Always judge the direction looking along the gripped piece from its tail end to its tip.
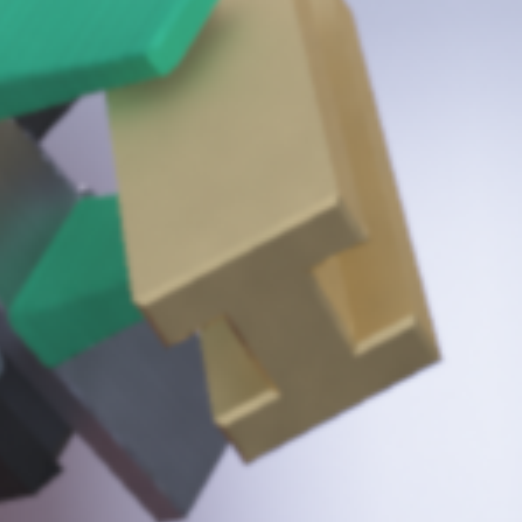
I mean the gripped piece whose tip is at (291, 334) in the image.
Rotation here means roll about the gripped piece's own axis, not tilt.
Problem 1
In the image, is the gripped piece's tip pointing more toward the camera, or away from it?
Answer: Toward

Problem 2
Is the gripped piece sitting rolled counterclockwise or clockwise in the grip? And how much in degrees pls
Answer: 6 degrees counterclockwise
